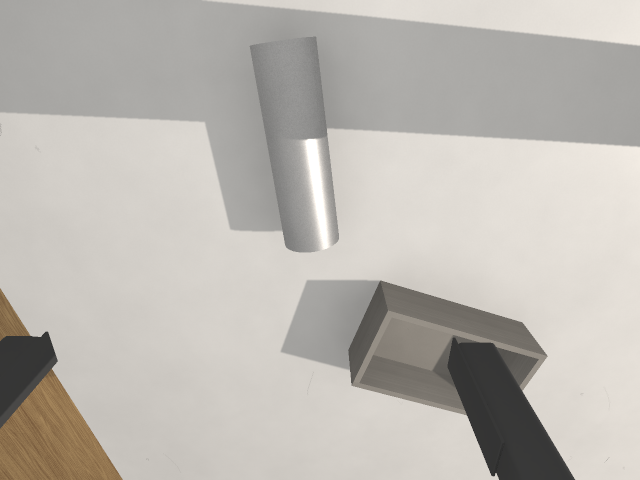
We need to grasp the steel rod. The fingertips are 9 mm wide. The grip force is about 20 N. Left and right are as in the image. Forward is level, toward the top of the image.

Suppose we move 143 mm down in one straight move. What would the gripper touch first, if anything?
Nothing
